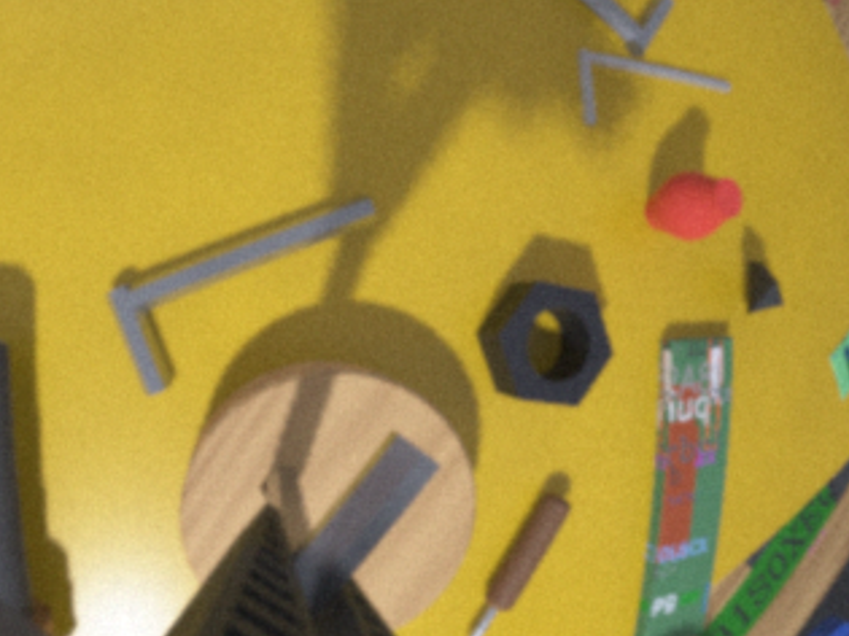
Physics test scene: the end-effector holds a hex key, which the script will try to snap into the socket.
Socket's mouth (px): (278, 486)
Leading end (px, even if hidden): (283, 480)
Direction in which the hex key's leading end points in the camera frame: [-0.06, 0.06, 1.00]
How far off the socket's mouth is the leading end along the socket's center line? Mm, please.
Hard to tell at this size: about 0 to 8 mm. A closer look would help.
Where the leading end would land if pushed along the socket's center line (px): (283, 478)
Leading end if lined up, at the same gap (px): (278, 488)
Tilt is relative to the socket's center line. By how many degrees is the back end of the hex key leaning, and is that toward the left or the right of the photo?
2°, toward the left.
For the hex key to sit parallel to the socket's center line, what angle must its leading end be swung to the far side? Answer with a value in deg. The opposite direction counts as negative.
-4
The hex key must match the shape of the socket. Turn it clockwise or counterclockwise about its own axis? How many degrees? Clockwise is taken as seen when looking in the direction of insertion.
Counterclockwise, 4°
